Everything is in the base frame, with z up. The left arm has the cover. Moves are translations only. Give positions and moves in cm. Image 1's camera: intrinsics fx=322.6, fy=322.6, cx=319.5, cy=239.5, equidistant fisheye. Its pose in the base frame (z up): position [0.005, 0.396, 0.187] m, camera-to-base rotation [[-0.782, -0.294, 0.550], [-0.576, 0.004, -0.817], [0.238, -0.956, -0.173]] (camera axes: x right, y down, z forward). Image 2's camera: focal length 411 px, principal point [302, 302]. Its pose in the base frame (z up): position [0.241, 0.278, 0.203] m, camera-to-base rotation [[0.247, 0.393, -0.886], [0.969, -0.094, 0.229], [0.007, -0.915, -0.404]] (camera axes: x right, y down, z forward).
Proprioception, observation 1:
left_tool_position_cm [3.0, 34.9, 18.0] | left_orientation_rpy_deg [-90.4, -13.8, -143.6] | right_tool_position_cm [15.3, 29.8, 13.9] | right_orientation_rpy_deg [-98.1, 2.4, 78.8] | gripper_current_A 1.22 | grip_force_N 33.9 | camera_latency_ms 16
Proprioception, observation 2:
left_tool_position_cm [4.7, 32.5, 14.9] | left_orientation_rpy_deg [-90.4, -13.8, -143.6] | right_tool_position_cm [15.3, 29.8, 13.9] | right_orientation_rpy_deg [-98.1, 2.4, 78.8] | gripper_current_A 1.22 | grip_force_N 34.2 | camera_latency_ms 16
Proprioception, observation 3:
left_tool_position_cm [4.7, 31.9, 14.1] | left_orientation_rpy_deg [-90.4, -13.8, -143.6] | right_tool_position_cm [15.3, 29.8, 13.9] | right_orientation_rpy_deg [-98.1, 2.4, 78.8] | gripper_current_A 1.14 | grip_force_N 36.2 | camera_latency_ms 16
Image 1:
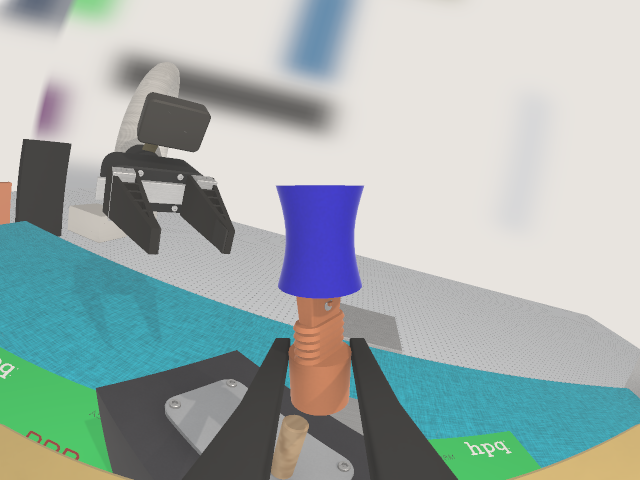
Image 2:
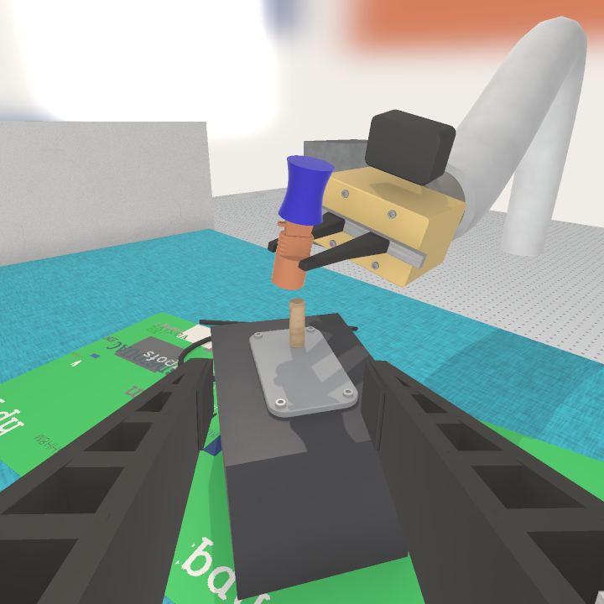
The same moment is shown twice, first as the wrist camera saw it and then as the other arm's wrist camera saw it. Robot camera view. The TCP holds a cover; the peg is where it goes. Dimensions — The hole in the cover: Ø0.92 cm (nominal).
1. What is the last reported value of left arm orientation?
[-90.4, -13.8, -143.6]

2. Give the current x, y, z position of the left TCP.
[4.7, 31.9, 14.1]

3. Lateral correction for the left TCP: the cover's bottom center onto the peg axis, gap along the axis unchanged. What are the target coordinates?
[5.0, 32.3, 14.1]
